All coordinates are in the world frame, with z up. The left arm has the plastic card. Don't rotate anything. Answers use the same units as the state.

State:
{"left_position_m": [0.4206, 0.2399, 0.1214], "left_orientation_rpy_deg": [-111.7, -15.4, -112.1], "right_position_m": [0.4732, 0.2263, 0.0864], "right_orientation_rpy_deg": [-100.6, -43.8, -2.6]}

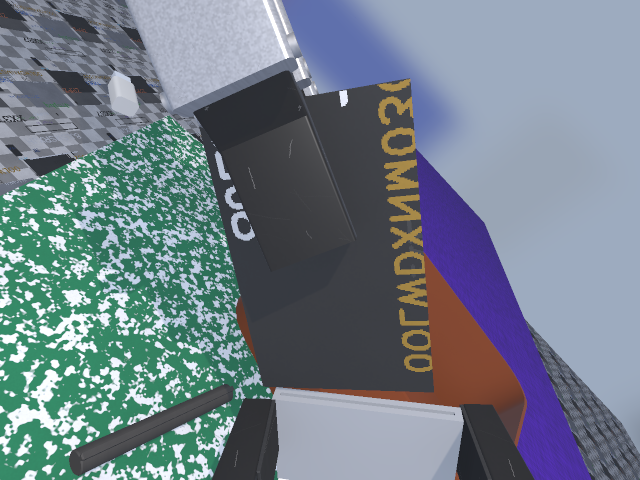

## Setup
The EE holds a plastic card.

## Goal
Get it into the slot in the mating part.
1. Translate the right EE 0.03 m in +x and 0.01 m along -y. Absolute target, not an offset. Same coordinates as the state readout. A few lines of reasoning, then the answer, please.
Now at [0.4732, 0.2263, 0.0864]
Move by [0.0300, -0.0100, 0.0000]
x: 0.4732 + 0.0300 = 0.5032
y: 0.2263 - 0.0100 = 0.2163
z: 0.0864 + 0.0000 = 0.0864
So: [0.5032, 0.2163, 0.0864]
